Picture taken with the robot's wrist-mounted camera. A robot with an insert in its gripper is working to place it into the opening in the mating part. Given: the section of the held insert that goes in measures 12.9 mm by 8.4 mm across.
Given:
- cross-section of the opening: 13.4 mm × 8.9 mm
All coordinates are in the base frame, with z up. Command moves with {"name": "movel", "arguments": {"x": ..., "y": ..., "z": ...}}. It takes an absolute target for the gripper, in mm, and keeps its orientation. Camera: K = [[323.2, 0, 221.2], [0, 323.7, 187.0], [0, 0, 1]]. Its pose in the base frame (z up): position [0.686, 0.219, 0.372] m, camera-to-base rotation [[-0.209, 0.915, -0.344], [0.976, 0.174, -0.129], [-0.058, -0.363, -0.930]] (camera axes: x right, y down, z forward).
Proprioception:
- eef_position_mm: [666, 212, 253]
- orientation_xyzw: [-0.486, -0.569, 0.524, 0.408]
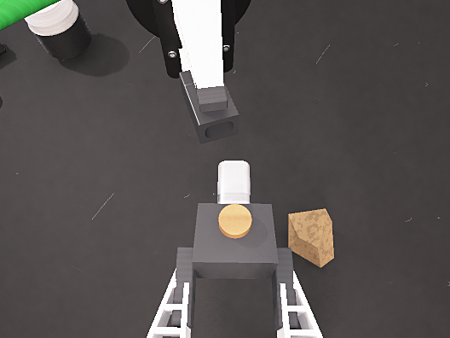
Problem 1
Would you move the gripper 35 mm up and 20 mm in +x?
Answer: {"name": "movel", "arguments": {"x": 686, "y": 212, "z": 288}}

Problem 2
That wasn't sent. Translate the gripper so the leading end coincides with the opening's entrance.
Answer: {"name": "movel", "arguments": {"x": 649, "y": 202, "z": 252}}

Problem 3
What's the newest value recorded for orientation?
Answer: [-0.486, -0.569, 0.524, 0.408]
